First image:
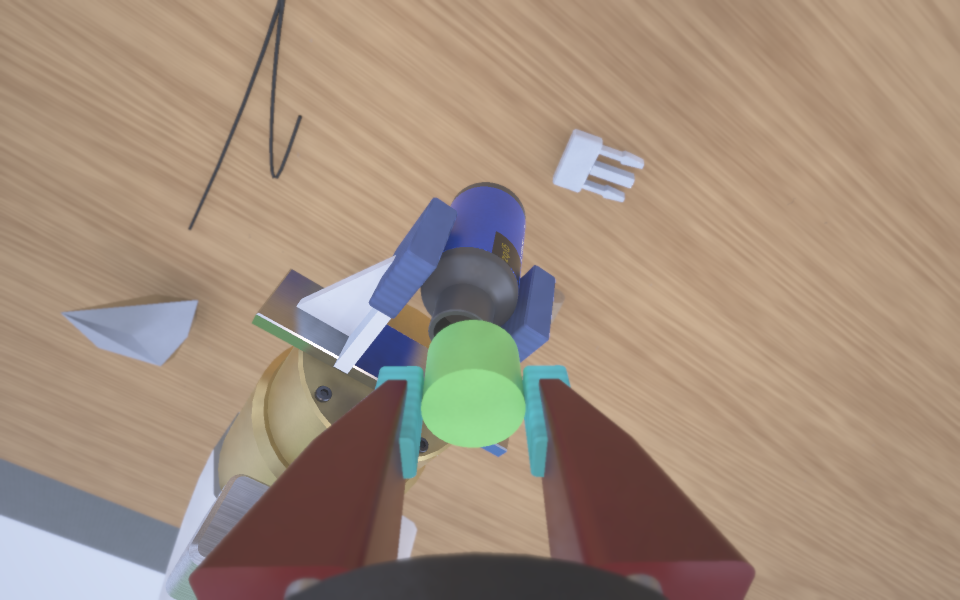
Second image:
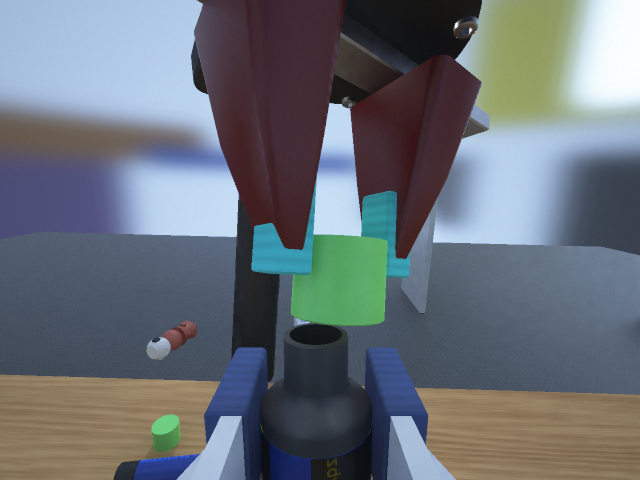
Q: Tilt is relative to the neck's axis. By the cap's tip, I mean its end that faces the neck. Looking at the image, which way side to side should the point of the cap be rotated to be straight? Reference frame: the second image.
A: Right
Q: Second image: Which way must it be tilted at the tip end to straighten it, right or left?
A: right
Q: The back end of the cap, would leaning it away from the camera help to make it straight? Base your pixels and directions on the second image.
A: No
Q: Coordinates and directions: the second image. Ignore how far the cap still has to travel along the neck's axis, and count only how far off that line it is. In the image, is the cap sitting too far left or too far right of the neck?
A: Right
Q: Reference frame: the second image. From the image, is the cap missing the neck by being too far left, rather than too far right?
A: No
